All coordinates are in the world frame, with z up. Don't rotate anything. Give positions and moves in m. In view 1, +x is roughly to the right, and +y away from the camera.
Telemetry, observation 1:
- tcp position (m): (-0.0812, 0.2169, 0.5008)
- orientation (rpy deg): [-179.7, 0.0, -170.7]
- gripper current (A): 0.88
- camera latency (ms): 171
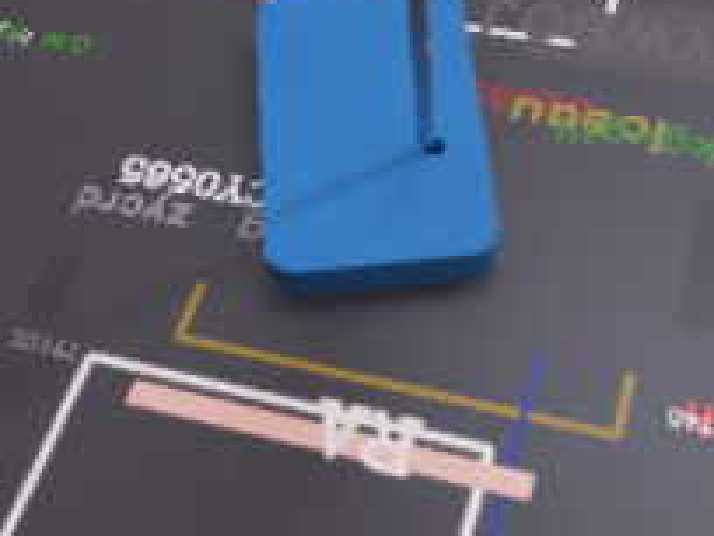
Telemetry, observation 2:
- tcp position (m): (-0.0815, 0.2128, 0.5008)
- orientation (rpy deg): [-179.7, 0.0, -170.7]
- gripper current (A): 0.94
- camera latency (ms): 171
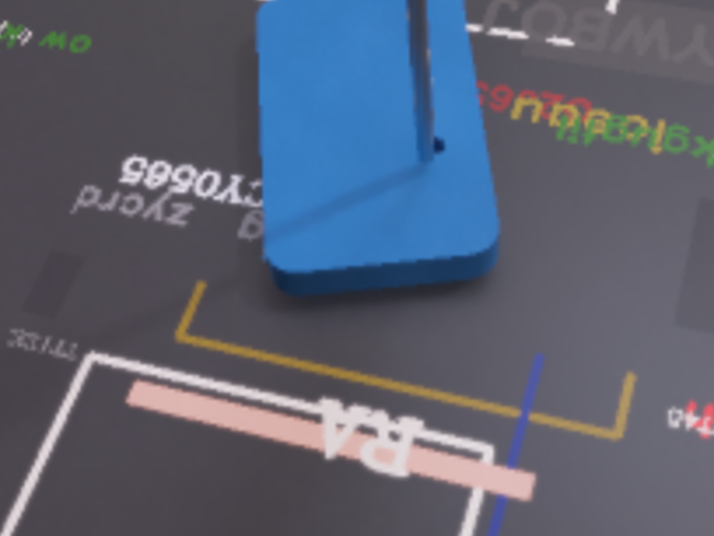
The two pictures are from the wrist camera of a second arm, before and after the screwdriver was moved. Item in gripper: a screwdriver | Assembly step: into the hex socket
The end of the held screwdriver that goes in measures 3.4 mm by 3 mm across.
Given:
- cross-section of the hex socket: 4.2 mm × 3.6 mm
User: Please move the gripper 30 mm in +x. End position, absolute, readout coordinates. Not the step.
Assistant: (-0.0515, 0.2128, 0.5008)
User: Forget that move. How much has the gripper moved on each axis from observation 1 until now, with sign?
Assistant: (-0.0003, -0.0041, 0.0000)
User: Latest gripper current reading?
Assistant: 0.94 A
